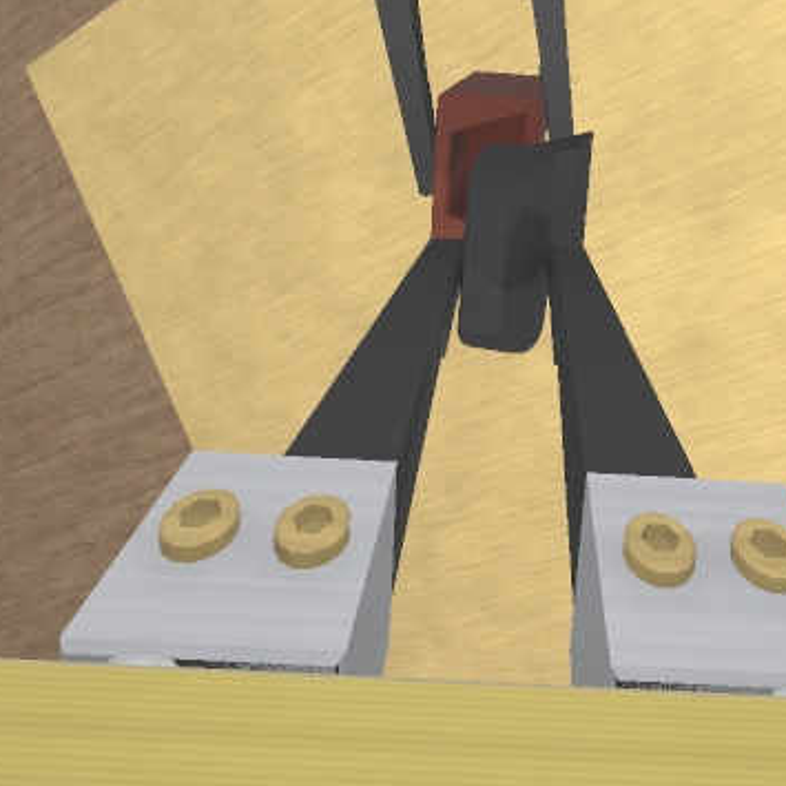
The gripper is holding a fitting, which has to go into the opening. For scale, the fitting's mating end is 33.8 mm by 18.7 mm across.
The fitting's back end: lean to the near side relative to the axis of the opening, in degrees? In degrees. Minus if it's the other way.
1
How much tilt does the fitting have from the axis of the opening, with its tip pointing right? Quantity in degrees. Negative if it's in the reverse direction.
8
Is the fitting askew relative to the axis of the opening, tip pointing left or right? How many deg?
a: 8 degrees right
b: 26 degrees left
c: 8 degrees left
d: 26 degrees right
a
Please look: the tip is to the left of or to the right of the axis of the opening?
Right
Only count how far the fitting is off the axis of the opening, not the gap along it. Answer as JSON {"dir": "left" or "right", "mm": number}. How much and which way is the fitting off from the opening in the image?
{"dir": "right", "mm": 18}
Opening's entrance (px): (484, 177)
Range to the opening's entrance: 17.7 cm
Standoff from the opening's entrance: 2 mm
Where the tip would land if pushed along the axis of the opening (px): (552, 188)
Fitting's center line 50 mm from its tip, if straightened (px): (543, 264)
